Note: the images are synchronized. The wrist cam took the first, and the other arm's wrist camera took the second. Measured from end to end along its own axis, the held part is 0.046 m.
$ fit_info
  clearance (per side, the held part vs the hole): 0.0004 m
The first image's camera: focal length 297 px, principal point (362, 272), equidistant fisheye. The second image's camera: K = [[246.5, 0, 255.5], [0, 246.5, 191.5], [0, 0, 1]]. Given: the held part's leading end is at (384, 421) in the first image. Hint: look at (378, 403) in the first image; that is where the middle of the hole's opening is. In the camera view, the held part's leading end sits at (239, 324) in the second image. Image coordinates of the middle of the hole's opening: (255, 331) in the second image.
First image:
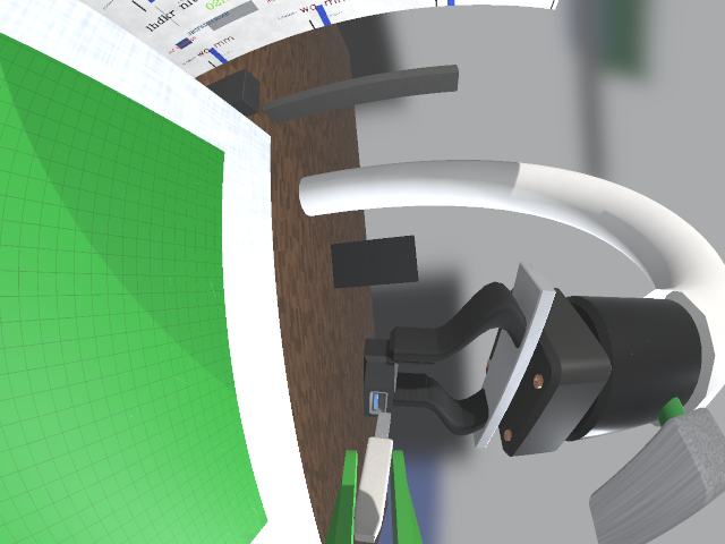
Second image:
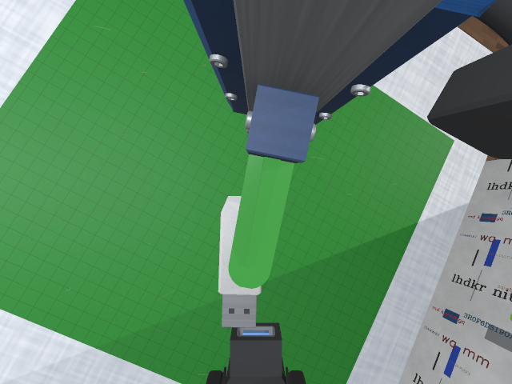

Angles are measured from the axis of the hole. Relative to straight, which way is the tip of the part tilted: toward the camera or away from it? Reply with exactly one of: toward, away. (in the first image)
away

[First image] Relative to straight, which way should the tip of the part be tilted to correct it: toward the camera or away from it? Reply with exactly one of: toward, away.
toward

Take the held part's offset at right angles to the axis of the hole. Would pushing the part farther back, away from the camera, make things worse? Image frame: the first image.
Yes

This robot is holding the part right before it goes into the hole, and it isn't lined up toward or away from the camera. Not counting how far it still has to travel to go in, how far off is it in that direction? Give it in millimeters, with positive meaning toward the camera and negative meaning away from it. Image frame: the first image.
-6 mm

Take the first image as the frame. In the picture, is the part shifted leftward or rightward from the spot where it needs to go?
It's shifted rightward.

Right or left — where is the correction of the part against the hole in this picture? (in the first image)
Left

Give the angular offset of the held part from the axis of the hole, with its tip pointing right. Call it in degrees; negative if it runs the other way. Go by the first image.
+4

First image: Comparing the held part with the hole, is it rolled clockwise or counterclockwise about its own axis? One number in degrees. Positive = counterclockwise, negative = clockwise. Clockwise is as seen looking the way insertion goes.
0
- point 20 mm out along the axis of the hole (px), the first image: (374, 449)
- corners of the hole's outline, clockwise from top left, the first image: (371, 392), (386, 393), (384, 413), (370, 413)
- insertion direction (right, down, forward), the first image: [0.09, -0.45, 0.89]
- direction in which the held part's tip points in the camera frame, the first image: [0.16, -0.43, 0.89]
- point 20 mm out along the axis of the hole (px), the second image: (255, 277)
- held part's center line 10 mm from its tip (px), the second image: (239, 296)
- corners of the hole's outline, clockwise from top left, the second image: (239, 326), (272, 326), (273, 335), (238, 335)
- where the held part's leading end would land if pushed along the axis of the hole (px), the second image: (239, 335)
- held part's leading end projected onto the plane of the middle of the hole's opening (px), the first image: (384, 413)

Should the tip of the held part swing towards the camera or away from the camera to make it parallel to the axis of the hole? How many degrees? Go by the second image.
4° away

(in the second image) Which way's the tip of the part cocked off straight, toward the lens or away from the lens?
Toward

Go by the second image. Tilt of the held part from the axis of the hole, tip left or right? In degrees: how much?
2° left
